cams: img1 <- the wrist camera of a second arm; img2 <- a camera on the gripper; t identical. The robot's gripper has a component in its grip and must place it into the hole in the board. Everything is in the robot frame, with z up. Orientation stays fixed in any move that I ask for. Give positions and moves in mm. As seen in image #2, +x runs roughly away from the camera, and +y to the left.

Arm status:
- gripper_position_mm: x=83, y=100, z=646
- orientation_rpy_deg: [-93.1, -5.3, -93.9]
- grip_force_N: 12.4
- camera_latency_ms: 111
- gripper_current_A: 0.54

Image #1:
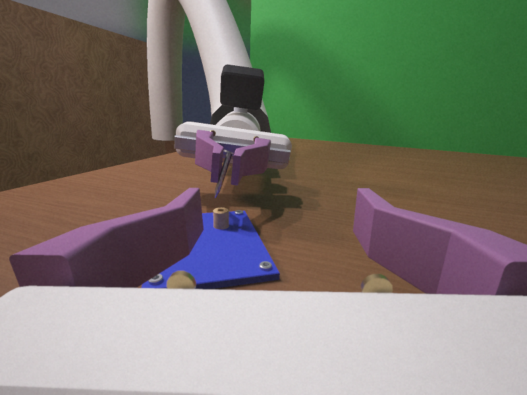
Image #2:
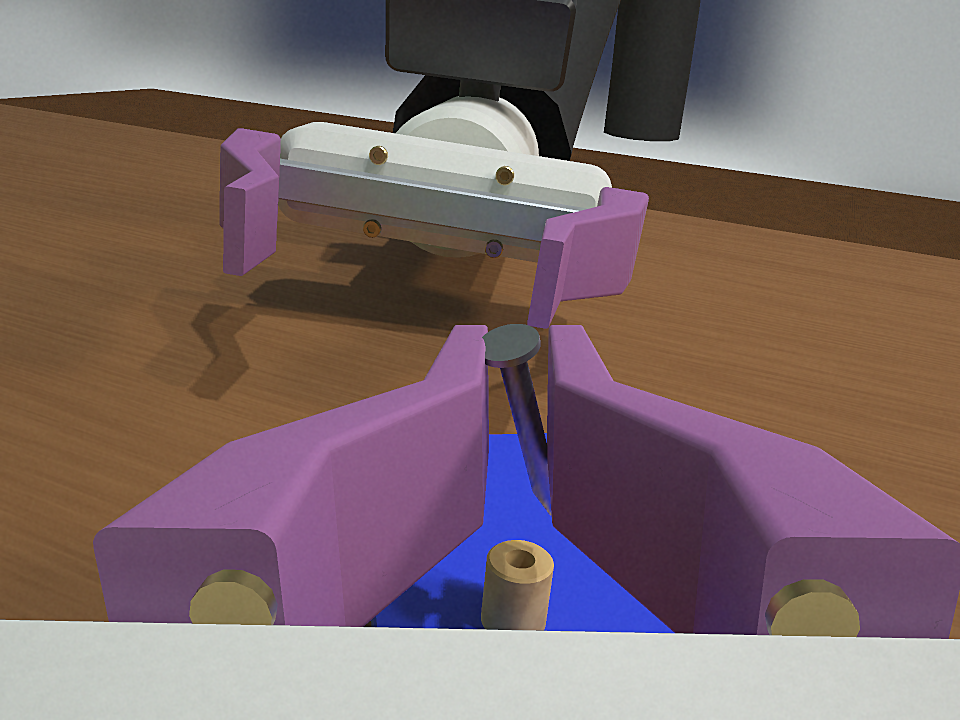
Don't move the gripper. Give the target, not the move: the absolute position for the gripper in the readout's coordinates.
x=83, y=100, z=646
